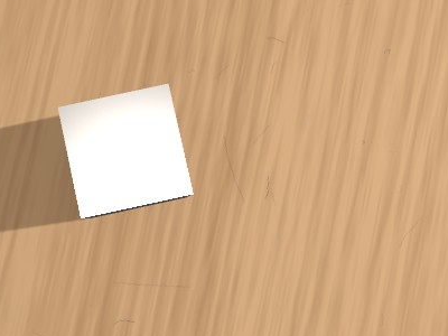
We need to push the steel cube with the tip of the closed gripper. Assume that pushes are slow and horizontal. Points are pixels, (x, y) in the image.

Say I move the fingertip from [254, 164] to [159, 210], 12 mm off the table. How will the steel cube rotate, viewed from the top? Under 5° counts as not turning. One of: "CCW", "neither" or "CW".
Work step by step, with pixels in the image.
In the image, it goes mostly left.
The center of mass is at [127, 155].
The push's line passes below the center of mass.
Pushing left, below the center of mass, turns it clockwise.
Answer: CW
